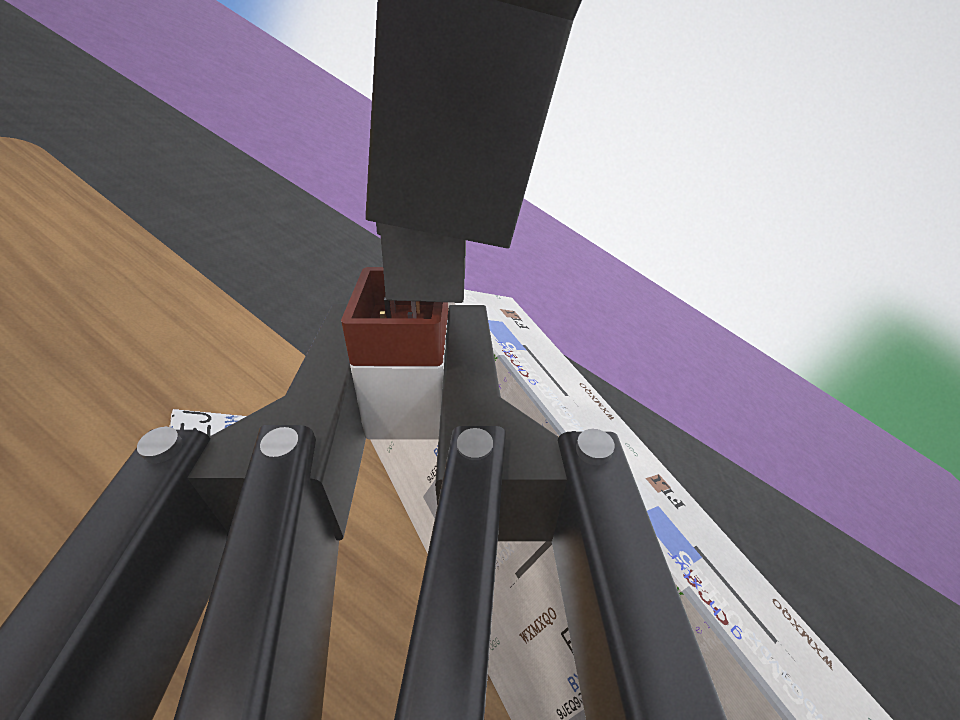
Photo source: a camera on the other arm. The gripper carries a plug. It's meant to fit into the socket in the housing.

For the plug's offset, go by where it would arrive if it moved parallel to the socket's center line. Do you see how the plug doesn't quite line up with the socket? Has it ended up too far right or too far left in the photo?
It's ended up too far right.
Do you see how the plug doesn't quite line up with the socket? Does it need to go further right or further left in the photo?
It needs to go further left.
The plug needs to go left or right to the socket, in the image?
Left
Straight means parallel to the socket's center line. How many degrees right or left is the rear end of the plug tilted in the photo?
2.2° right.
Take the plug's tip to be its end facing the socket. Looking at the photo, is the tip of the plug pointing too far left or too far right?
It's pointing too far left.
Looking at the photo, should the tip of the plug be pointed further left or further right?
It should be pointed further right.
